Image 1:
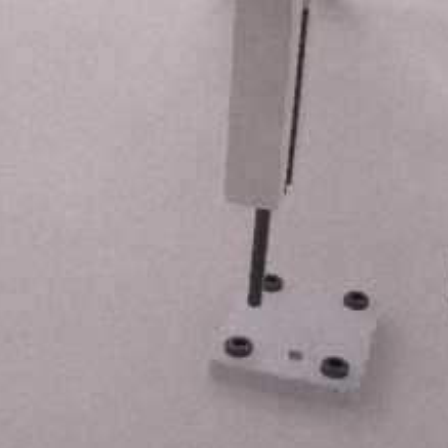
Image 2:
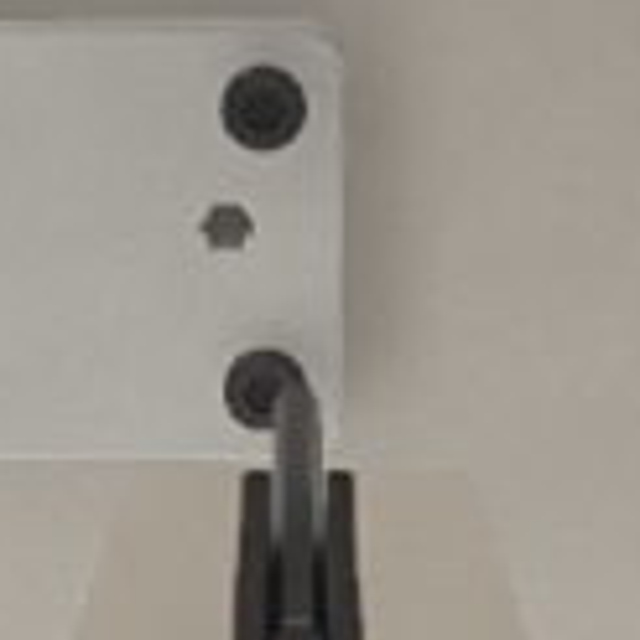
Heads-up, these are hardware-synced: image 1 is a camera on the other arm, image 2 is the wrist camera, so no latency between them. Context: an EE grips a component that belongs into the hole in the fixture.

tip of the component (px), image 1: (254, 304)
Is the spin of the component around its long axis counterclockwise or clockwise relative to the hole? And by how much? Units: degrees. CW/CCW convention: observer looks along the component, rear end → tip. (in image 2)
Hard to tell from this view: probably between 19.0 deg clockwise and 10.0 deg counterclockwise. A closer look or another angle would help.
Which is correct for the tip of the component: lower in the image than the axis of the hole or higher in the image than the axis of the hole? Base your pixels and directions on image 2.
lower
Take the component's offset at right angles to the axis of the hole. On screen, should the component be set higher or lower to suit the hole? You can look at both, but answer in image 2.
higher
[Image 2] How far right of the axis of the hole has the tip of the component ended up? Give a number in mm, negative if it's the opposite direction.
4.6
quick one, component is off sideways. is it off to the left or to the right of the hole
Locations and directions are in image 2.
to the right
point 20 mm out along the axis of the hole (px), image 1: (307, 269)
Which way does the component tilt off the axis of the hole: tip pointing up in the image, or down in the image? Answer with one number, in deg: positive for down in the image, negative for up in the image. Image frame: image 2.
0.0
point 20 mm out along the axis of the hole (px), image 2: (220, 303)
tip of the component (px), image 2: (297, 402)
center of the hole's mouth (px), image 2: (228, 227)
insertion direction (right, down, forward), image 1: [-0.05, 0.86, 0.52]
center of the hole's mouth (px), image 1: (295, 355)
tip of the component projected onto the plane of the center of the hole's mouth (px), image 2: (297, 348)
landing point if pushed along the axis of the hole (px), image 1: (249, 358)
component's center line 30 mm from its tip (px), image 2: (297, 570)
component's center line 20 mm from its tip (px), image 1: (263, 211)
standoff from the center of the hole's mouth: 12.8 mm
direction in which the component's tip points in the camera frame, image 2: [-0.02, -0.38, 0.93]
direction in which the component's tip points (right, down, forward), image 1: [-0.05, 0.86, 0.52]
